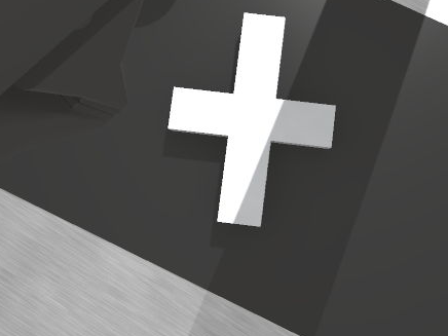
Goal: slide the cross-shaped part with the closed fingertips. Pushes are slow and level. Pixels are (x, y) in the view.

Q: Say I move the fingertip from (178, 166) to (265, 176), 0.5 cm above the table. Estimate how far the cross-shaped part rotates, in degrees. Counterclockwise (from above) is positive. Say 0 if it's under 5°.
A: 26

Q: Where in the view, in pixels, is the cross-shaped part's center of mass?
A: (252, 118)

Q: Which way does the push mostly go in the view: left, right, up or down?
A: right
